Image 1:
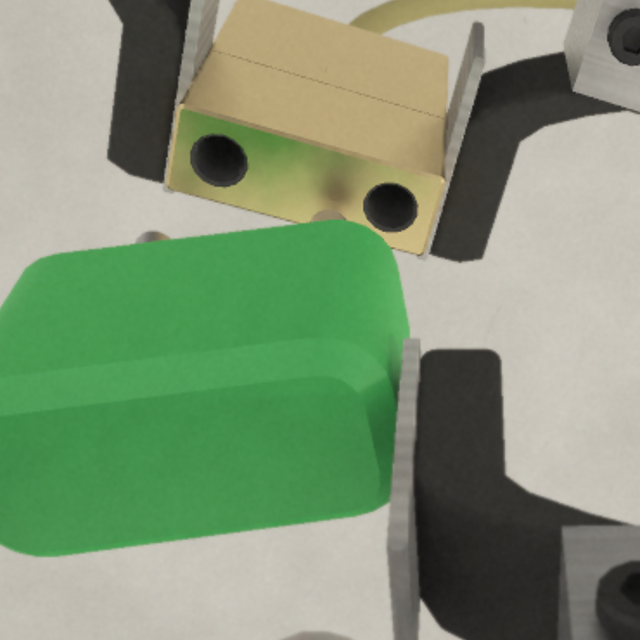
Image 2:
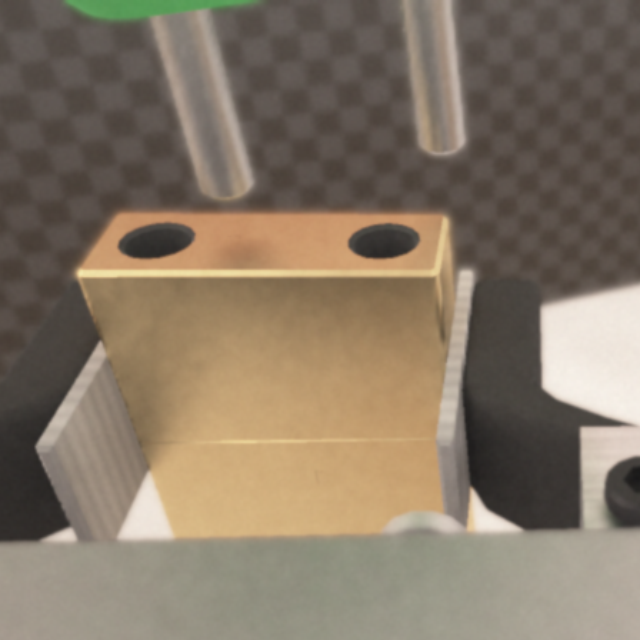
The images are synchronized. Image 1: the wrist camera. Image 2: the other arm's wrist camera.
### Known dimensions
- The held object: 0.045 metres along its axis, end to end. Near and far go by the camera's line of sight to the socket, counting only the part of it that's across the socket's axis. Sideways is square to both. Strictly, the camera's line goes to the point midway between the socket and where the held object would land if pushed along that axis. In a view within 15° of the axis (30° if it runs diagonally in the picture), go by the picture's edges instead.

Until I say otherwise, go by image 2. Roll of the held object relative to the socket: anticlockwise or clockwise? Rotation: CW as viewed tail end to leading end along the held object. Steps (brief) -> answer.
Across its leading end, its midline runs from (203, 195) to (463, 142)
Matched to the socket, that would run from (205, 168) to (471, 166)
So it's rolled about 24° anticlockwise
=> anticlockwise
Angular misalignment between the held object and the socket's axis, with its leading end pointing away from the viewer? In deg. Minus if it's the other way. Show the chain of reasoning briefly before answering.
Leading end at (339, 167)
10 mm back along its center line: (319, 57)
If it were straight, that would be at (322, 56)
The difference has a component of 1.3 px toward the viewer
At about 4.53 px/mm, that's 1.3 / 4.53 = 0.3 mm
Its tail end leans asin(0.3 / 10) = 2° that way, so its leading end points away from the viewer
=> 2
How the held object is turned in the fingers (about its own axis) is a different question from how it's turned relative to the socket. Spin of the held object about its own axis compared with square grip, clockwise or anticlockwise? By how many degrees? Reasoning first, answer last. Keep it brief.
Across its leading end, its midline runs from (203, 195) to (463, 142)
Square in the fingers, that would run from (201, 187) to (468, 148)
So it's rolled about 7° anticlockwise
=> anticlockwise, 7°
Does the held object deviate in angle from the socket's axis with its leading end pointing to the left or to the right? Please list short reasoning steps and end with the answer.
Leading end at (339, 167)
10 mm back along its center line: (319, 57)
If it were straight, that would be at (322, 56)
The difference has a component of 3.4 px to the left
At about 12.59 px/mm, that's 3.4 / 12.59 = 0.3 mm
Its tail end leans asin(0.3 / 10) = 2° that way, so its leading end points to the right
=> right
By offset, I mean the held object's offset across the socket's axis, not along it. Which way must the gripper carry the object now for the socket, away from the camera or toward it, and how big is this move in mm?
Toward the camera, 4.6 mm.
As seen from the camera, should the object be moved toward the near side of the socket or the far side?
near
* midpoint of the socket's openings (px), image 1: (306, 184)
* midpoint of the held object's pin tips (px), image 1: (243, 236)
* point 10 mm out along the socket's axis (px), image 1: (296, 223)
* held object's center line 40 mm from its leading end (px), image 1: (183, 436)
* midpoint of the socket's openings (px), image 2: (271, 240)
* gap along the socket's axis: 3.8 mm
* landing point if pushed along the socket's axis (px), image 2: (345, 205)
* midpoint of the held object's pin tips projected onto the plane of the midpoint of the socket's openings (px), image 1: (248, 222)
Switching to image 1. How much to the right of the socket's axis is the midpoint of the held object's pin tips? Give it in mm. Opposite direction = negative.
-4.8
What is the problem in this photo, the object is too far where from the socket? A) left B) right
A
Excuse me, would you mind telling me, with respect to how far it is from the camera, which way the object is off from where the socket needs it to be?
Too far from the camera
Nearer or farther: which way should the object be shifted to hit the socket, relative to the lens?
Nearer
